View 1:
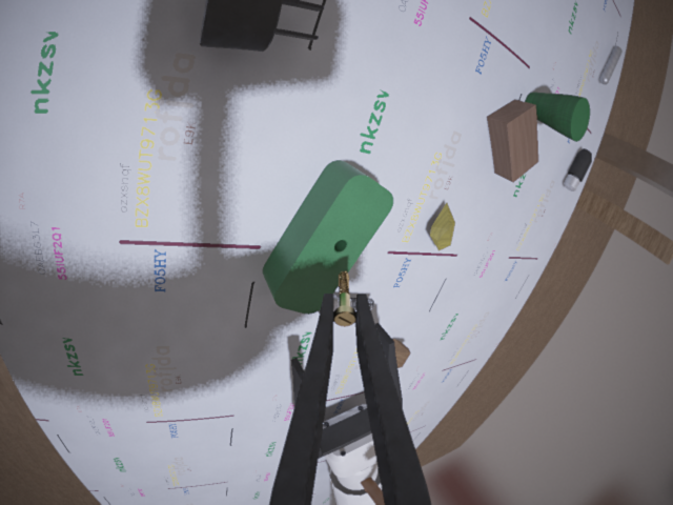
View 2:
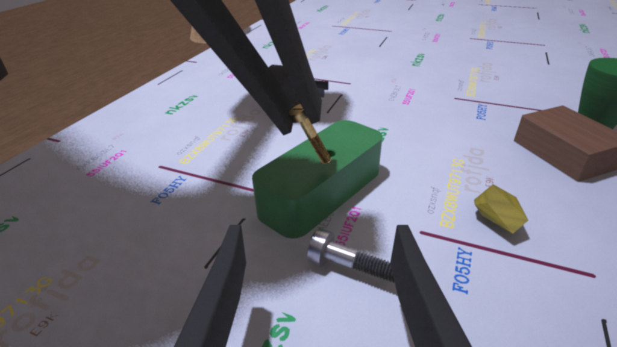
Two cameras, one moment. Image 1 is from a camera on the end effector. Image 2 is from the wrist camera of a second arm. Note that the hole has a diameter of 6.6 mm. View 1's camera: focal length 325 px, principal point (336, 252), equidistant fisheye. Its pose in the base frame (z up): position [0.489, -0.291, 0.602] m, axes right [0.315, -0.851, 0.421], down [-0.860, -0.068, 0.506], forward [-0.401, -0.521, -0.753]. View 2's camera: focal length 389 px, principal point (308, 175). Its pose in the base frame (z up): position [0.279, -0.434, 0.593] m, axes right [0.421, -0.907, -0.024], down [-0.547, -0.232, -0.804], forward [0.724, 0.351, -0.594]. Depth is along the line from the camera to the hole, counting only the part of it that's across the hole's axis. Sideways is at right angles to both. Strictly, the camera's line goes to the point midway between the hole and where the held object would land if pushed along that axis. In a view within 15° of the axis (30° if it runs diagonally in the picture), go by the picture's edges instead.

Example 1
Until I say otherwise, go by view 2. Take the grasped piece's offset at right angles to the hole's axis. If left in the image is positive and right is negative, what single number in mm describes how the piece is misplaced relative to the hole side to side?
+1.1 mm
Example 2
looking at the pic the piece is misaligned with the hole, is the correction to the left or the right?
to the right
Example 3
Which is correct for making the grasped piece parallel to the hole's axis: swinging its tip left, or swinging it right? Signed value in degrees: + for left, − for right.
+25
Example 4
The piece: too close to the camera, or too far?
Too close
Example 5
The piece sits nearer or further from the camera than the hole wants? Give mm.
Nearer, 13.6 mm.
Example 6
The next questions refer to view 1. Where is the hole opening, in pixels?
(341, 246)
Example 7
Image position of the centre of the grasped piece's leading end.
(343, 275)
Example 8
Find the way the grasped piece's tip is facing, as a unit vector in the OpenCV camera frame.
[0.00, -0.58, 0.82]
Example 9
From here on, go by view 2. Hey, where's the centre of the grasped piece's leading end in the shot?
(326, 160)
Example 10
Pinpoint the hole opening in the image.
(328, 152)
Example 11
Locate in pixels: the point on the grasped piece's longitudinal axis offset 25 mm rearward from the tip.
(302, 117)
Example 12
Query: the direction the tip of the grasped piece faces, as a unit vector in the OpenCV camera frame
[0.44, 0.73, 0.52]
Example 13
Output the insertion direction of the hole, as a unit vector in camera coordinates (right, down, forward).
[0.02, 0.80, 0.59]
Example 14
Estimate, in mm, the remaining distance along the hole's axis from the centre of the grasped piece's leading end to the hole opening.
4.5 mm
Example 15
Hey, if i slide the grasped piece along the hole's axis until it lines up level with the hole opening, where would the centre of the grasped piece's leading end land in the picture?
(326, 168)
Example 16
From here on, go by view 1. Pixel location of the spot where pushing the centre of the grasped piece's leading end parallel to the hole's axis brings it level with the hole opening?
(339, 270)
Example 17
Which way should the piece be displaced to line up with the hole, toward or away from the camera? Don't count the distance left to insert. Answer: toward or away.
toward
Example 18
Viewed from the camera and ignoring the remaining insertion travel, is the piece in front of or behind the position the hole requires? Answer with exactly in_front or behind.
behind
